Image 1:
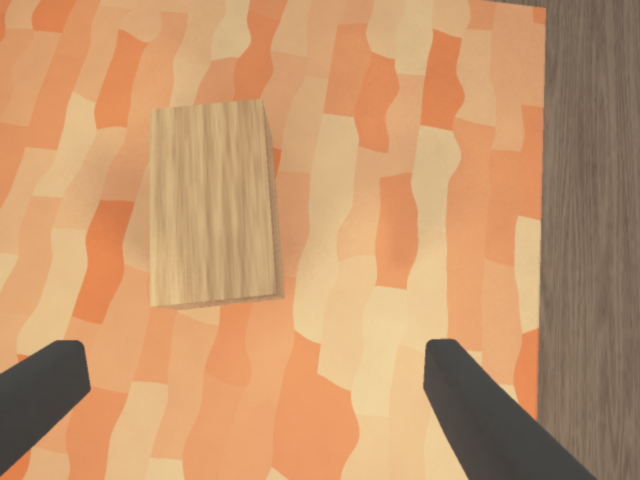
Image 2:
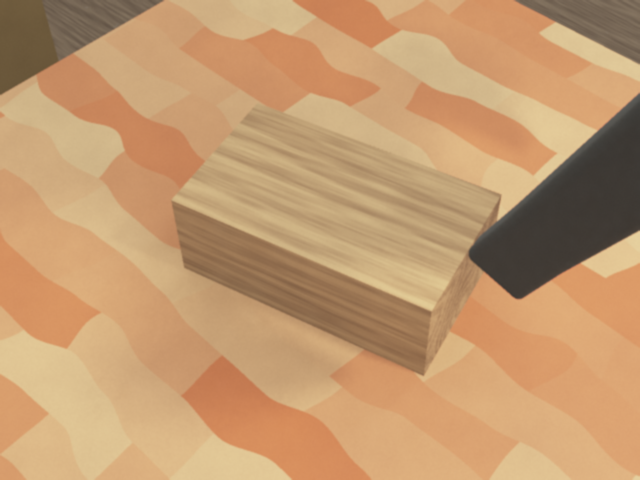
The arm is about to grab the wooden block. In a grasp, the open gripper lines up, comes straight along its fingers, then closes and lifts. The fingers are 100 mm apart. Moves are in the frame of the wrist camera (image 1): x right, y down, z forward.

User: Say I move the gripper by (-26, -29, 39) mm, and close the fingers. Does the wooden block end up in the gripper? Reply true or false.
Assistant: false
